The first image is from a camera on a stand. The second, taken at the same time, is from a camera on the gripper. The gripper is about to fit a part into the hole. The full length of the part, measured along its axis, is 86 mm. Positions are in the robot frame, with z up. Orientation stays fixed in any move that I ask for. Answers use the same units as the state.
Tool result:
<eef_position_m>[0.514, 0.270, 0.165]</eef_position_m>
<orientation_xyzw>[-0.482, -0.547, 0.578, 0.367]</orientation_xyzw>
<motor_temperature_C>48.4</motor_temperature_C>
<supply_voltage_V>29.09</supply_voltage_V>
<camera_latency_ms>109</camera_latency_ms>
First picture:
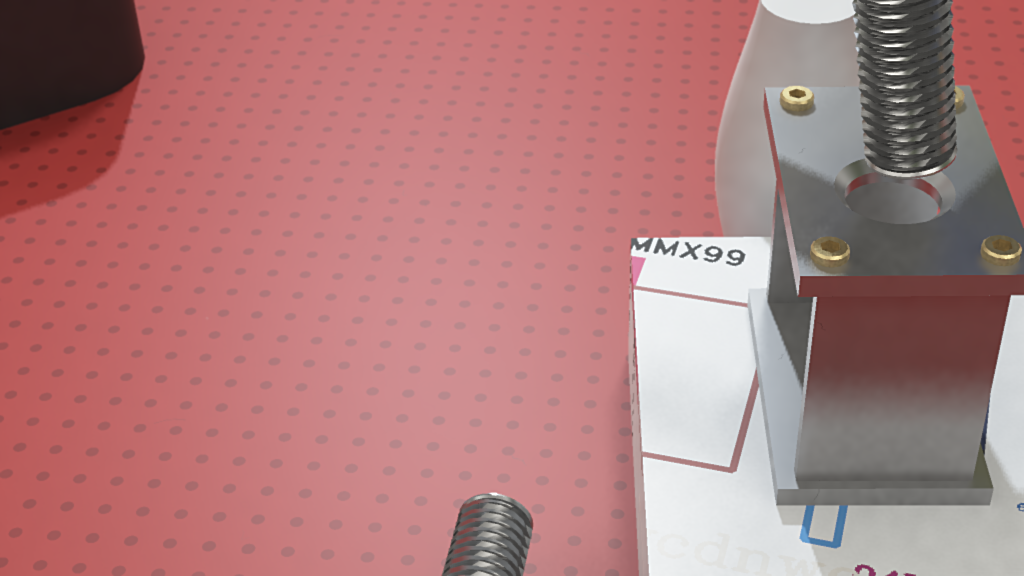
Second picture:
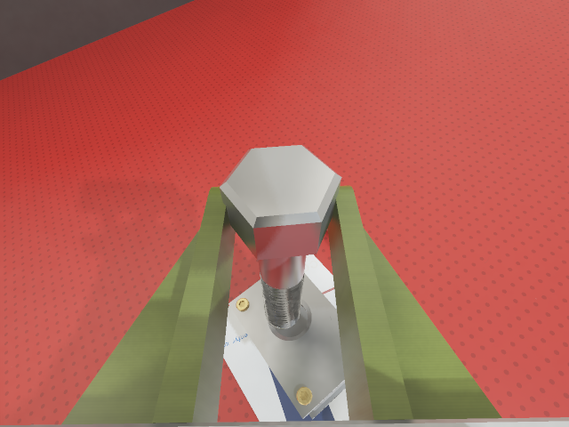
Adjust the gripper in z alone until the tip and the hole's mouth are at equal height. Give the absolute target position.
[0.514, 0.270, 0.157]
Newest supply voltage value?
29.09 V
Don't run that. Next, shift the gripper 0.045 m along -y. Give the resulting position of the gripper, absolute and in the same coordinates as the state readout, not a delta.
[0.514, 0.225, 0.165]
